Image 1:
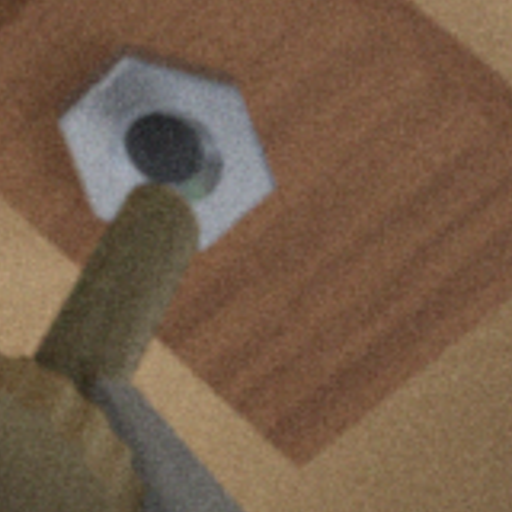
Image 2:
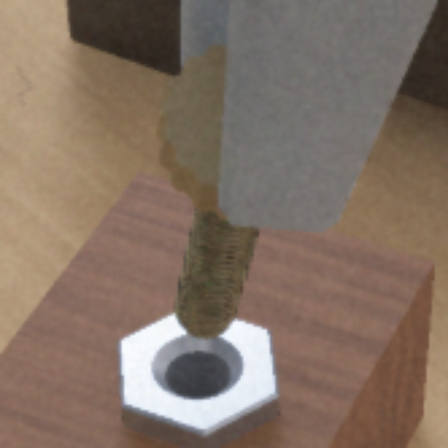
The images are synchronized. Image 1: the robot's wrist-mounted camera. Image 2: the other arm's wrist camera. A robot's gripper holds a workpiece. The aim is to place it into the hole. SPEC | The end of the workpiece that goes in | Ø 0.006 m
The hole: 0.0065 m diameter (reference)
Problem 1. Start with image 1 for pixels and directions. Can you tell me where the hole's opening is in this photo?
(165,156)
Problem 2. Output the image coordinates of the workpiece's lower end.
(163,215)
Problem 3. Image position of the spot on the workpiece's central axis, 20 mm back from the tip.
(88,356)
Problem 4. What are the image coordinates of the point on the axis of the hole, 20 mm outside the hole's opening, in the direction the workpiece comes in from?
(201,298)
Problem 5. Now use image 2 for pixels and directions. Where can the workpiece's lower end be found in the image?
(204,312)
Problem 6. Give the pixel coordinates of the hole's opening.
(197,366)
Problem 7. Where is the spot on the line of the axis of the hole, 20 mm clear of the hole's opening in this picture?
(190,213)
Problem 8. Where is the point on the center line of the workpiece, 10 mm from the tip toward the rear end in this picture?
(216,265)
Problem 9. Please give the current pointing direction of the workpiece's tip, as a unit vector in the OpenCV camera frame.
[-0.15, 0.39, 0.91]
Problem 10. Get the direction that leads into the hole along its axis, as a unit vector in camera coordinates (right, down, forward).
[0.00, 0.68, 0.73]
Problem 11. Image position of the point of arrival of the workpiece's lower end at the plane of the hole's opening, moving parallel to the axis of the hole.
(206,373)
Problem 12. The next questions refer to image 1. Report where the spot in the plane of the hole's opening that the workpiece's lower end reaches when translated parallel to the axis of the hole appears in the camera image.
(151,161)
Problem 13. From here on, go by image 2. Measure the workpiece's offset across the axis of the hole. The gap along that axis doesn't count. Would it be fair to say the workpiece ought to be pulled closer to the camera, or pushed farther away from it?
pushed
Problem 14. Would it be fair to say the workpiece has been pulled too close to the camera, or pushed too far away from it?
pulled
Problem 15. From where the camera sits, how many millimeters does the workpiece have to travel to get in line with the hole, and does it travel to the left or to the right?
0.9 mm, to the left
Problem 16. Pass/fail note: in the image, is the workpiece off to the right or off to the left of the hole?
Off to the right
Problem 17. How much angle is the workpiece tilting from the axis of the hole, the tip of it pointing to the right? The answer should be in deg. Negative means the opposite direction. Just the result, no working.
-7
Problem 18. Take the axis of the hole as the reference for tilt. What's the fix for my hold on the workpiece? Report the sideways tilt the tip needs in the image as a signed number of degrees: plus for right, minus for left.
7°
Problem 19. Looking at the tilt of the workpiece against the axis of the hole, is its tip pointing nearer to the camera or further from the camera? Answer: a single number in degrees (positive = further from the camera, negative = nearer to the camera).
+20
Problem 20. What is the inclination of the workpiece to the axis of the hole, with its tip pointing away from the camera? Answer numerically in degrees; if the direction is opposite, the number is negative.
+20
